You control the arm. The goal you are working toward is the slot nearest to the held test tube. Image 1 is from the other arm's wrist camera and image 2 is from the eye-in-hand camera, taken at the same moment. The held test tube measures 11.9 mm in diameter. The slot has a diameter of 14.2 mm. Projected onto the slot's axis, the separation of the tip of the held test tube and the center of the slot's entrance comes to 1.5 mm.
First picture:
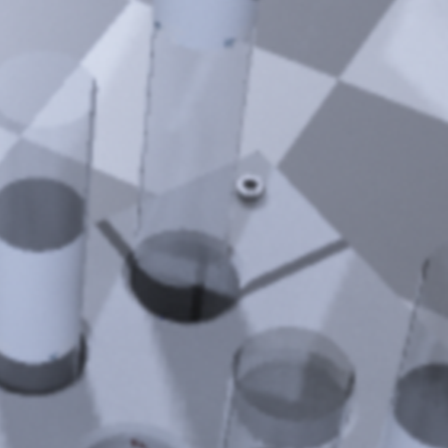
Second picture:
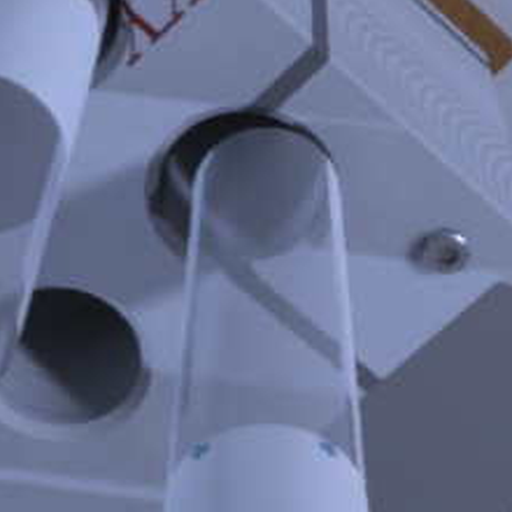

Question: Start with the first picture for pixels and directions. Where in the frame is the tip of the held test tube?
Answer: (179, 255)
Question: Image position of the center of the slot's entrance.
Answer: (185, 276)
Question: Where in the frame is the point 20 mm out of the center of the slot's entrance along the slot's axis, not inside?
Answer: (198, 169)
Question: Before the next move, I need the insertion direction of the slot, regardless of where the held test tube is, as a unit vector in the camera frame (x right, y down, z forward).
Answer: [0.05, 0.65, 0.76]
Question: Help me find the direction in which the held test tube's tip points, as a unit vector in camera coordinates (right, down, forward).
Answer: [0.06, 0.66, 0.75]
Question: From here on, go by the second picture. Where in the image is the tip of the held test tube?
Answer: (266, 188)
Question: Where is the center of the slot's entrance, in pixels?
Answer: (242, 194)
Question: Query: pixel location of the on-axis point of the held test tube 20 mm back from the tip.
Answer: (266, 317)
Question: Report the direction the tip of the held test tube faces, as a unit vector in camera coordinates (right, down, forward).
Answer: [-0.01, -0.38, 0.93]
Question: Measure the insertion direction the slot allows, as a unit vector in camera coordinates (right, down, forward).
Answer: [0.00, -0.39, 0.92]
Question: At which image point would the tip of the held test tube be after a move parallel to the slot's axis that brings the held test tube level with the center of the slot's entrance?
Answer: (266, 179)
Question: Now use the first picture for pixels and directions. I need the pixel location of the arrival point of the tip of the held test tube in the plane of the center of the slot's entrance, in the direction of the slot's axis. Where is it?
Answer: (178, 262)
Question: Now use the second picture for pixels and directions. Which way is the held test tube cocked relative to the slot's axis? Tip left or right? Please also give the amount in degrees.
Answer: Left, 1°
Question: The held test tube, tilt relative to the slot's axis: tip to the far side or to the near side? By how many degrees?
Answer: Far side, 1°
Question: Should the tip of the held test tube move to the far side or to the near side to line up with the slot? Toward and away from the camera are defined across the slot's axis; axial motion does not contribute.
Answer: Far side
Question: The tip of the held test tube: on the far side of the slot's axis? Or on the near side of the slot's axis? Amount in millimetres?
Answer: Near side, 1 mm
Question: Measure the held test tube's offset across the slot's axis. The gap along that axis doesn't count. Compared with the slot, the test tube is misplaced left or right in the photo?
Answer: Right
